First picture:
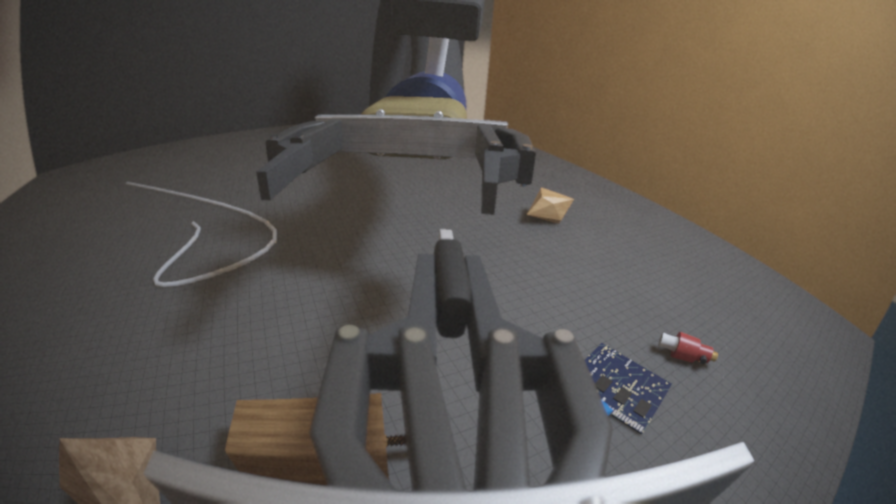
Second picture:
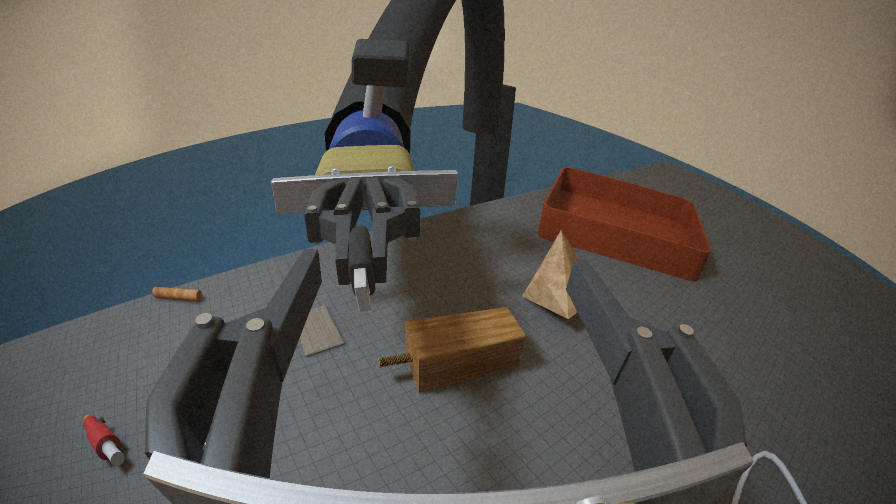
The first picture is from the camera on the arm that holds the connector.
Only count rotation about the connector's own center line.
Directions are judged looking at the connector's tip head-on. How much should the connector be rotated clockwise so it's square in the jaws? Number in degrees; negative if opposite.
4
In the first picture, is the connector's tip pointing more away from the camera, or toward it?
Away
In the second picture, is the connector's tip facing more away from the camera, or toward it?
Toward
